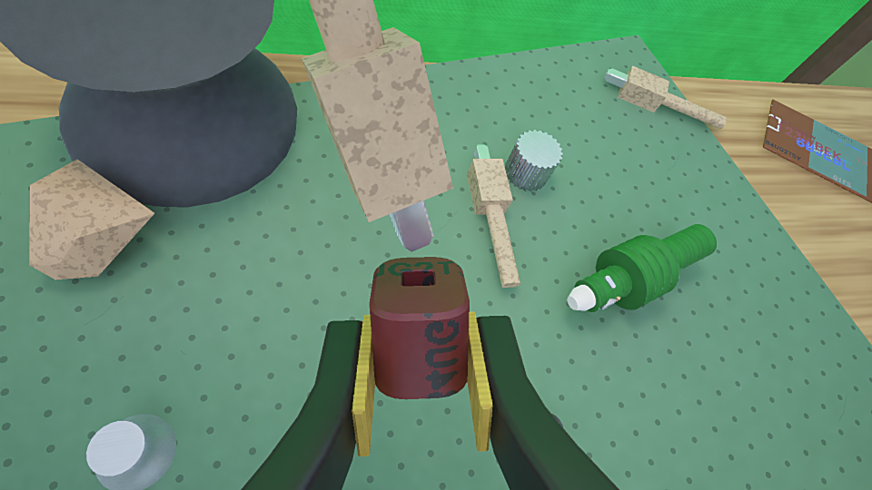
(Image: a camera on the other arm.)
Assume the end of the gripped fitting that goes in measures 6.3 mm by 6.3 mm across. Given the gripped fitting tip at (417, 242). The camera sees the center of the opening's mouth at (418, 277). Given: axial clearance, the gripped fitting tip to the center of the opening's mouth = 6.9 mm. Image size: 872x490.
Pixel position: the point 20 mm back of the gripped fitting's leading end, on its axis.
(389, 154)

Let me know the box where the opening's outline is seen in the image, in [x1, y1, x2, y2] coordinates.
[401, 269, 434, 285]

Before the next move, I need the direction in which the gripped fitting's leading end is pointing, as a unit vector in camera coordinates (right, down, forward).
[0.22, 0.76, 0.61]

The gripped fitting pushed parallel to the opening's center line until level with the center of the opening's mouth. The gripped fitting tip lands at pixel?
(418, 273)

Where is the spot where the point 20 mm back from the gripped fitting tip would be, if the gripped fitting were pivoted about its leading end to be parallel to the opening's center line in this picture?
(415, 142)

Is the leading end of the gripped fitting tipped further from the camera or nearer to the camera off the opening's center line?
Further

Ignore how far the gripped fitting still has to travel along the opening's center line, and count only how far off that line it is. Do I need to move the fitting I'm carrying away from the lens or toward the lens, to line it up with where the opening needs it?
I need to move it toward the lens.

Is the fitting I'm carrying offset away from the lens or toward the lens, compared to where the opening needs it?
It's offset away from the lens.

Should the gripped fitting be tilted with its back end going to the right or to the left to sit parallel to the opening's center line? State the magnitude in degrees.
13° right

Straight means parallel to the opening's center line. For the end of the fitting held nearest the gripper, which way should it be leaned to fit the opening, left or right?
right

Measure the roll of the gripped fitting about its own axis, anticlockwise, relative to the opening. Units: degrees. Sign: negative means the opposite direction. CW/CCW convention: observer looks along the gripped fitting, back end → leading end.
16

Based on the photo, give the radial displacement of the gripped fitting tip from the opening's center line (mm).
1.6
